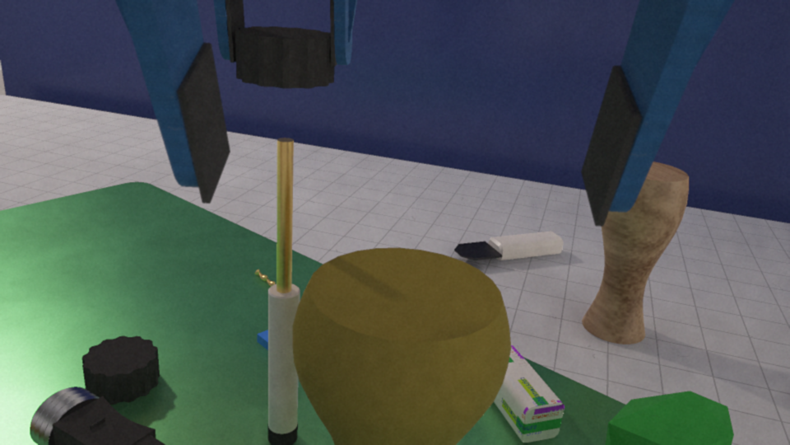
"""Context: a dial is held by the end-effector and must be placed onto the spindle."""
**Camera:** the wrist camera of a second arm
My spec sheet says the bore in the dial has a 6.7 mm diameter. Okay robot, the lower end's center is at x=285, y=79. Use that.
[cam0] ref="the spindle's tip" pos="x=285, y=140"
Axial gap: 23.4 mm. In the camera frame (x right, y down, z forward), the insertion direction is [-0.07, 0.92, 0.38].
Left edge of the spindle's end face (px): x=277, y=139
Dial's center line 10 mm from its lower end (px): x=286, y=51
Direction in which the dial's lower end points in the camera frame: [-0.07, 0.92, 0.38]
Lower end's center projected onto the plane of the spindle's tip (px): x=285, y=139
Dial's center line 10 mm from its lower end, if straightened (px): x=286, y=51
